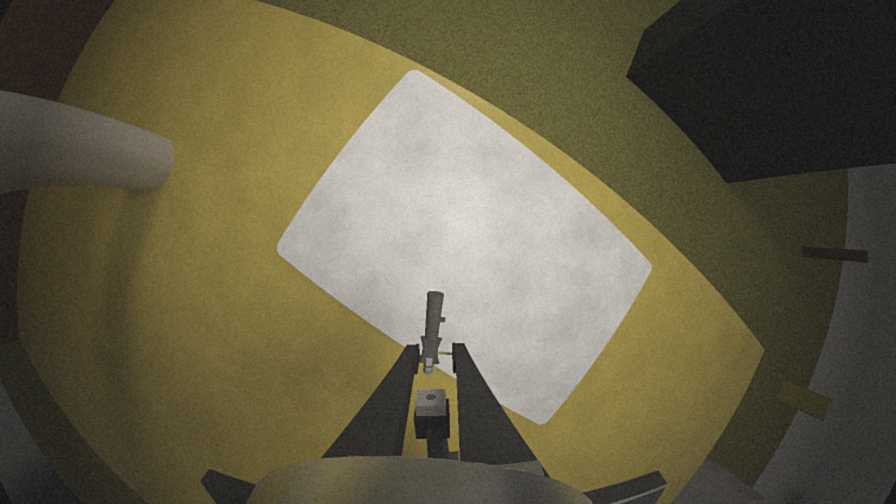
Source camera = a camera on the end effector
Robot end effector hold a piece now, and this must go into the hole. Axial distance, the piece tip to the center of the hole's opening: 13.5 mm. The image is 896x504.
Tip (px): [427, 372]
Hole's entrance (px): [430, 396]
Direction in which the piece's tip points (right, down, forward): [-0.11, 0.97, 0.20]
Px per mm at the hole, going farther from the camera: 1.2
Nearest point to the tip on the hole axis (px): [428, 375]
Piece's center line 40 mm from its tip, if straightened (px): [421, 297]
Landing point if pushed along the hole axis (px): [429, 393]

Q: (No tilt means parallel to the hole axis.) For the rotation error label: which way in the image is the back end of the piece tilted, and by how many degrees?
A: Right, 9°

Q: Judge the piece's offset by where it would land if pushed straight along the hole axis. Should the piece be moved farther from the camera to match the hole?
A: No

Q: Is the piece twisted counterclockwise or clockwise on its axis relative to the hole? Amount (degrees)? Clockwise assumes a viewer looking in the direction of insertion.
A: Unclear from this view: somewhere between 3° clockwise and 37° counterclockwise. A closer look or another angle would help.
